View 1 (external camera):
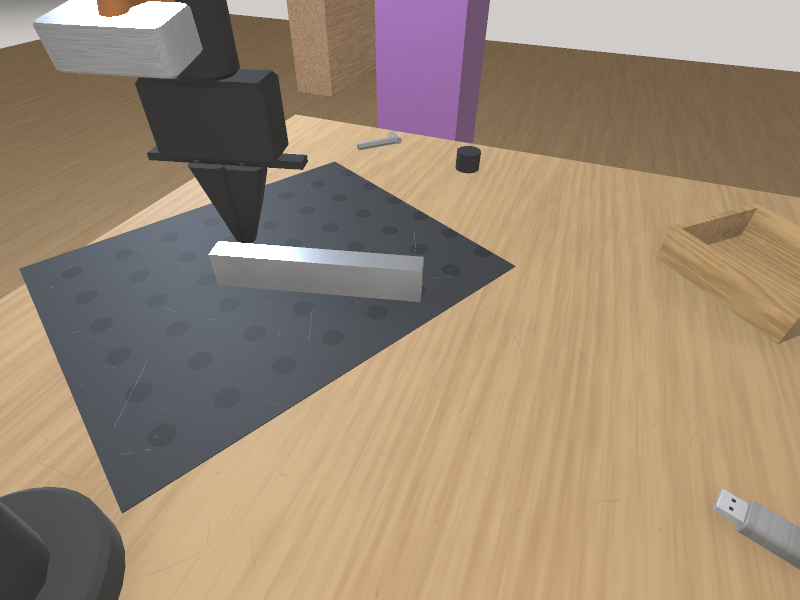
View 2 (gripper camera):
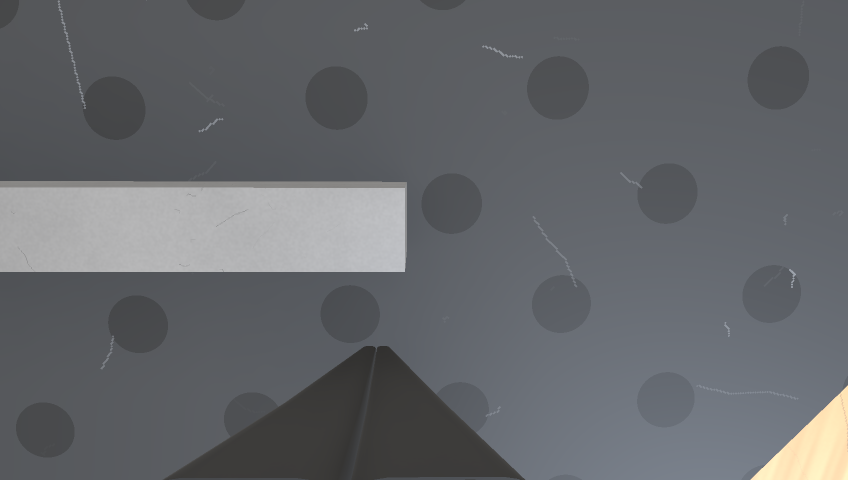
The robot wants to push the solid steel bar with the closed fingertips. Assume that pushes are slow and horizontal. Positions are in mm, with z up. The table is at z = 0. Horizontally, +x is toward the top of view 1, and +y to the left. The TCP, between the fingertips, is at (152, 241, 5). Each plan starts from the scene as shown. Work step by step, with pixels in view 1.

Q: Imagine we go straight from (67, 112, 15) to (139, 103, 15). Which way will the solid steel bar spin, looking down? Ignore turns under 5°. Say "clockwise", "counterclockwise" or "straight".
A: Center of mass: (318, 271)
Path: (400, 302) to (410, 245)
Looking along the push, its line passes 67 mm right of the center of mass.
Pushing on the right turns it counterclockwise.
Answer: counterclockwise

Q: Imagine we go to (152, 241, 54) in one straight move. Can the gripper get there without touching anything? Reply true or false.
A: Path of the gripper's tip: (249, 244) to (236, 192)
Height above the table: 5 mm to 54 mm
Nothing is in the way.
Answer: true
